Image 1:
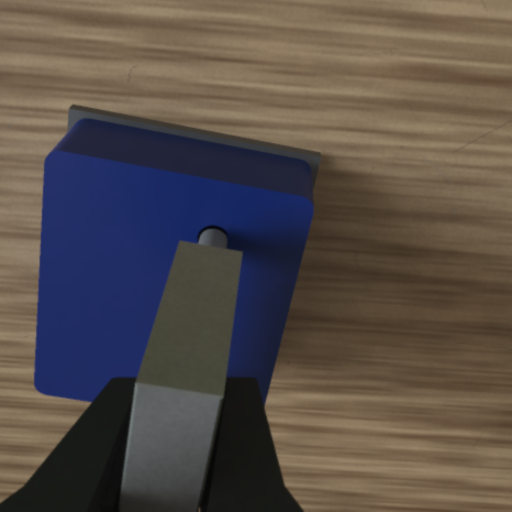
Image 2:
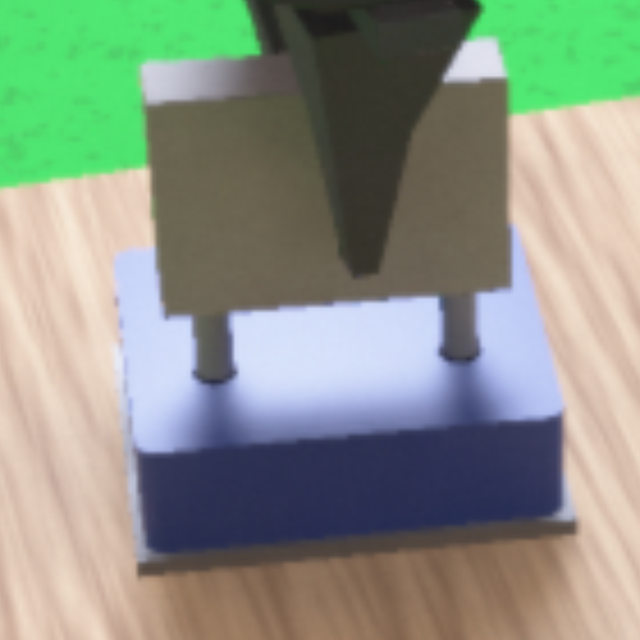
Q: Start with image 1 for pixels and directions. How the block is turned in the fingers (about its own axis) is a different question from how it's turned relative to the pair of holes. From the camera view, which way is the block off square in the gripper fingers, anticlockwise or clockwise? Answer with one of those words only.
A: clockwise
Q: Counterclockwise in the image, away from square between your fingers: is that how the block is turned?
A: No
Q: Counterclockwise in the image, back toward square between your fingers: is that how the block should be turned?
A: Yes
